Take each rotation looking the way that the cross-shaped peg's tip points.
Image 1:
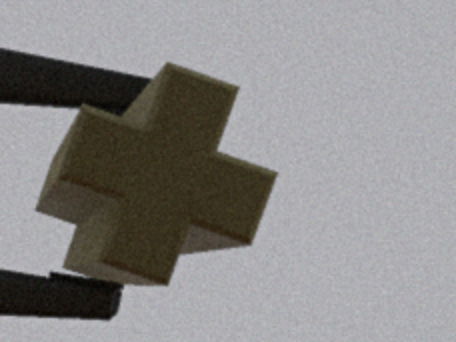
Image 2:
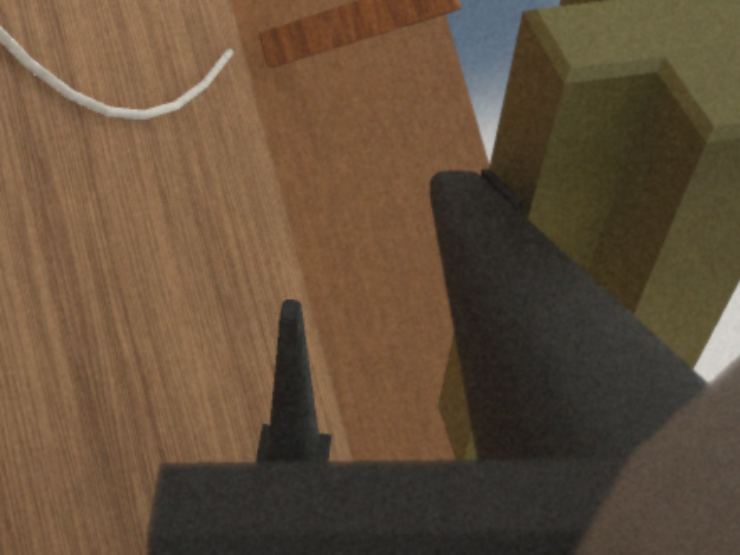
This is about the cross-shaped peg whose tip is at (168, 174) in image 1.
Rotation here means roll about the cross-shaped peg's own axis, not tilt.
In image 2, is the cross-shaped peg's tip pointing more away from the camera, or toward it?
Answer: Away

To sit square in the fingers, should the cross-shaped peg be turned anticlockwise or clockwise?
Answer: Clockwise

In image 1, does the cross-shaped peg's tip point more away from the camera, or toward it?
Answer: Toward
